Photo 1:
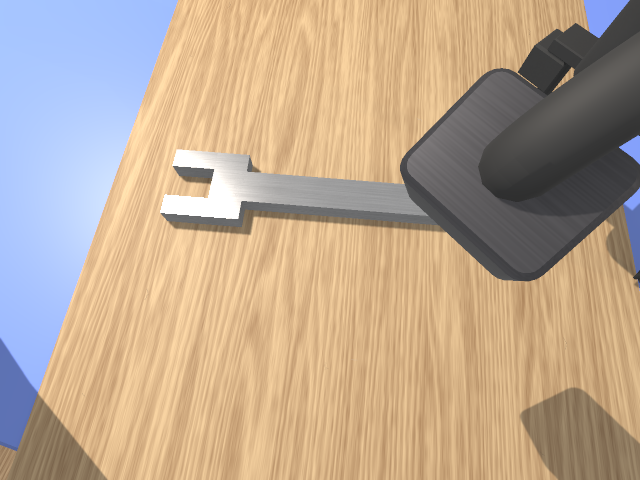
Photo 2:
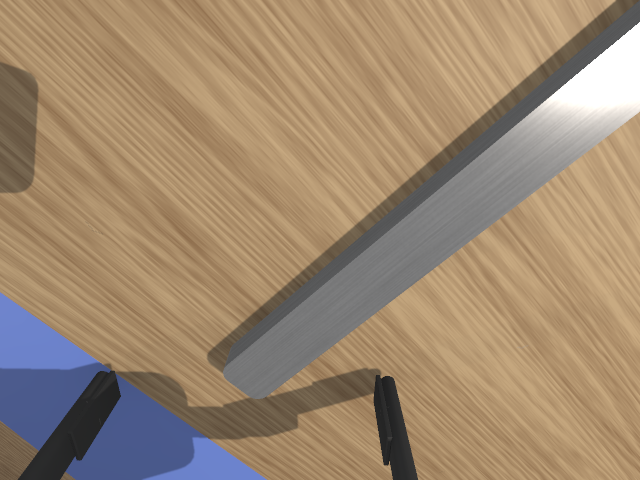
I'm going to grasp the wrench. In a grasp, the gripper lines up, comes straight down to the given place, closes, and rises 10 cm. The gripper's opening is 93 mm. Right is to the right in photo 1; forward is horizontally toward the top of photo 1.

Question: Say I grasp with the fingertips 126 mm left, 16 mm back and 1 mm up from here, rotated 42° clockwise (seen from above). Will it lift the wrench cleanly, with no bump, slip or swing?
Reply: Yes.
